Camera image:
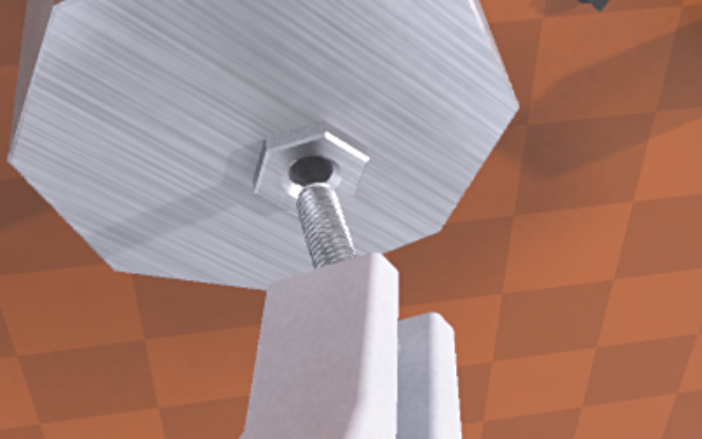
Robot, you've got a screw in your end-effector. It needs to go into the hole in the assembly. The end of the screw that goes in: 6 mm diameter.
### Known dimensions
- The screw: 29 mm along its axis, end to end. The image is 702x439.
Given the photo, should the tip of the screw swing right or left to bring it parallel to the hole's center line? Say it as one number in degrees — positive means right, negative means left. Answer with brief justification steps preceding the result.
Tip at [315, 197]
10 mm back along its center line: [330, 248]
If it were straight, that would be at [323, 252]
The difference has a component of 7.3 px right
At about 7.52 px/mm, that's 7.3 / 7.52 = 1.0 mm
Its tail end leans asin(1.0 / 10) = 6° that way, so its tip points left
=> 6
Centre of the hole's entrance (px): [311, 177]
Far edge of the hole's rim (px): [314, 192]
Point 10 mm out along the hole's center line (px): [320, 230]
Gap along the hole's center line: 3.9 mm
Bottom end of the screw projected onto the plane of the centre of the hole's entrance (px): [311, 177]
